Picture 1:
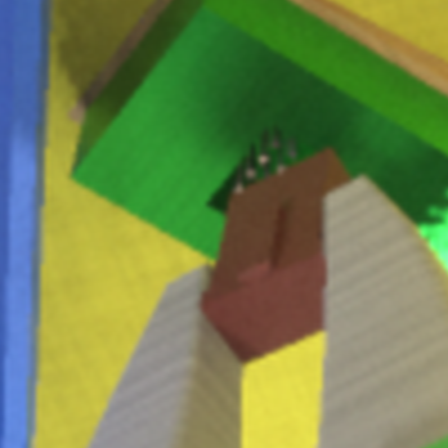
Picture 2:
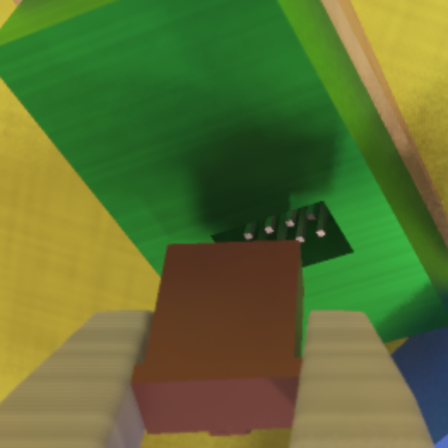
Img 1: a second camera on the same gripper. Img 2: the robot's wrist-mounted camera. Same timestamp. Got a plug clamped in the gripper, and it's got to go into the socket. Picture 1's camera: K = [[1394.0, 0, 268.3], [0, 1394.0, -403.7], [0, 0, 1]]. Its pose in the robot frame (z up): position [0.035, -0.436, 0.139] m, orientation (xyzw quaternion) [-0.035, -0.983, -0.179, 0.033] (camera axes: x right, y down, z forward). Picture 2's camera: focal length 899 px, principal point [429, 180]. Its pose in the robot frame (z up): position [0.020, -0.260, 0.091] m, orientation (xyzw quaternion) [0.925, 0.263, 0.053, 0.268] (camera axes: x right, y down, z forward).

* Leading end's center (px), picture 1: [298, 195]
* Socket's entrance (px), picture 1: [265, 181]
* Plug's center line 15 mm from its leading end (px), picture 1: [283, 296]
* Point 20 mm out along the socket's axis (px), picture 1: [261, 319]
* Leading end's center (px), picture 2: [238, 265]
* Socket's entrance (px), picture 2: [282, 244]
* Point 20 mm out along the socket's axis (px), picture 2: [254, 393]
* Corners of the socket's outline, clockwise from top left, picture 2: [209, 235], [323, 200], [354, 252], [245, 284]
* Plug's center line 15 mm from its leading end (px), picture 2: [224, 388]
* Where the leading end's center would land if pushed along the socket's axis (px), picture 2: [244, 238]
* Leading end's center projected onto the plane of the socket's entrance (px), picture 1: [298, 170]
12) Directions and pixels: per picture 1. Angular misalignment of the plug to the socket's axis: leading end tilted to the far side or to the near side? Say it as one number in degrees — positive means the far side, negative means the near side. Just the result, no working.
1.4
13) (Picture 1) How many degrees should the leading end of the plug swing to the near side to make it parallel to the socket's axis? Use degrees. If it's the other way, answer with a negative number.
1.4
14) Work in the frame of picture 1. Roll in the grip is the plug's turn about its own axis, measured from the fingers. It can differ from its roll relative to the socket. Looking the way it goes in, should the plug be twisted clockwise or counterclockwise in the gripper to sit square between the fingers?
It should be twisted counterclockwise in the gripper.
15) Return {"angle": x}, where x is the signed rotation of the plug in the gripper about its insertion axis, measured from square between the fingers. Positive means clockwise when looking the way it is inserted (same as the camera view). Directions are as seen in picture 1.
{"angle": 1.8}
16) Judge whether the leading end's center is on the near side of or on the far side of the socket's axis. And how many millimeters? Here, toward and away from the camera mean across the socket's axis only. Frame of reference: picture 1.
Near side, 1.6 mm
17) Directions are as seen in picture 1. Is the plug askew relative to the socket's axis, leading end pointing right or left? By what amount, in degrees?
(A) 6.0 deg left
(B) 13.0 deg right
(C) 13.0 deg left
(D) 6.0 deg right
D
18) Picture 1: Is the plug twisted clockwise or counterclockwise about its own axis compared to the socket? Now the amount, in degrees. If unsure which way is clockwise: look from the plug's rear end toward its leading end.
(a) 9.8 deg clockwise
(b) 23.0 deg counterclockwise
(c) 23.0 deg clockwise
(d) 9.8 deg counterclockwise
c
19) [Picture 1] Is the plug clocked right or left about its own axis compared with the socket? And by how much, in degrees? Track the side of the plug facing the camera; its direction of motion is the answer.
Right, 23.0 deg
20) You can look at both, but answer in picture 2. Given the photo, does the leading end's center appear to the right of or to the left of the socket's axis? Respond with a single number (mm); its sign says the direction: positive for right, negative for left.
-4.1
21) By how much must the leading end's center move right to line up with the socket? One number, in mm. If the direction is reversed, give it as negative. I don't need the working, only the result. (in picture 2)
4.1
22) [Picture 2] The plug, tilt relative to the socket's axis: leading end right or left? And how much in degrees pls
Left, 5.2 deg
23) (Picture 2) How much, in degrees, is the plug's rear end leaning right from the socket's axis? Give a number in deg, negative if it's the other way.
5.2
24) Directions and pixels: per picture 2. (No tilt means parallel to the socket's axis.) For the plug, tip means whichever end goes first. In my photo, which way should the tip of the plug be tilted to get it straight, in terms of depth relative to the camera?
Away from the camera
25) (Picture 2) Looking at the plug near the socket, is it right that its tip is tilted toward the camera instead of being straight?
Yes
